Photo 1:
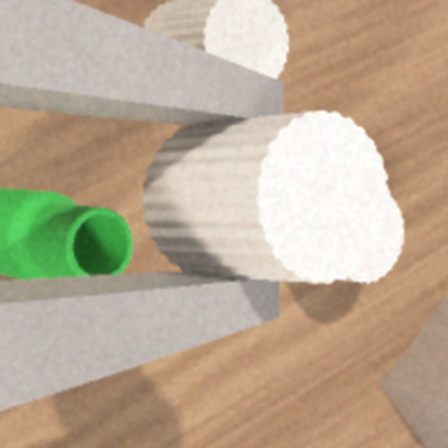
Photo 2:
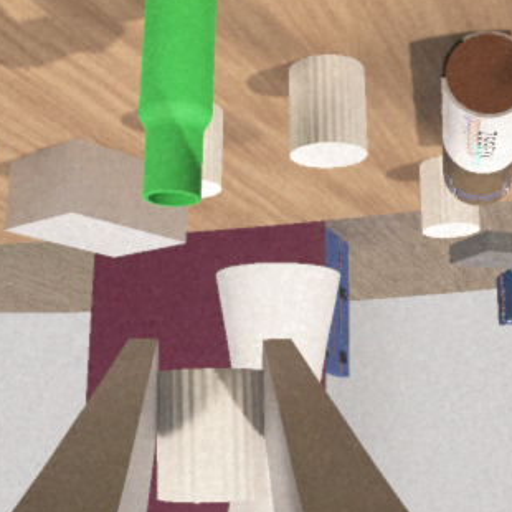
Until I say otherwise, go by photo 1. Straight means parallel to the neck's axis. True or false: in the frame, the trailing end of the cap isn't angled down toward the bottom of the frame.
True
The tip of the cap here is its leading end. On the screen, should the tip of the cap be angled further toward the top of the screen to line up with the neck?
Yes
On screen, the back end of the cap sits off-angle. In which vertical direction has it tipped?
Up
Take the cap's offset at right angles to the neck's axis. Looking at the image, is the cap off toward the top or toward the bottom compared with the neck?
It's off toward the top of the image.
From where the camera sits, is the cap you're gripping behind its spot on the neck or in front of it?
In front
